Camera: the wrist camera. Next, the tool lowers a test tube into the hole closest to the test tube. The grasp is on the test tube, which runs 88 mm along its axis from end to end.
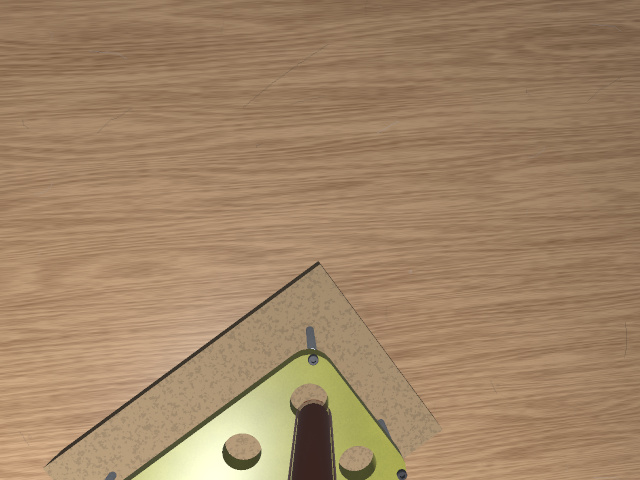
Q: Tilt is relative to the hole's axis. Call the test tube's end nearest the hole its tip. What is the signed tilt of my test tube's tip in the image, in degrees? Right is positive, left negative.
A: 3.8°

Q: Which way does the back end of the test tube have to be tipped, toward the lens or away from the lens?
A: Away from the lens

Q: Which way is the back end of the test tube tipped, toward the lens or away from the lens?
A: Toward the lens

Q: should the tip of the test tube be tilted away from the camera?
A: no

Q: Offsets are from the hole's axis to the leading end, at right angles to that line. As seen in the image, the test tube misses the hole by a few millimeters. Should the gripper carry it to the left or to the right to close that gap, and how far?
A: To the left, 1.6 mm

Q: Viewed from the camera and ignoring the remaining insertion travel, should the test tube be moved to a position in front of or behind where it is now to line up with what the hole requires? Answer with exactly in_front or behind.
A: behind

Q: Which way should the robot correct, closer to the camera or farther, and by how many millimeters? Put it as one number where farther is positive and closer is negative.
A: +3.6 mm

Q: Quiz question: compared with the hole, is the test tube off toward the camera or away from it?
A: Toward it
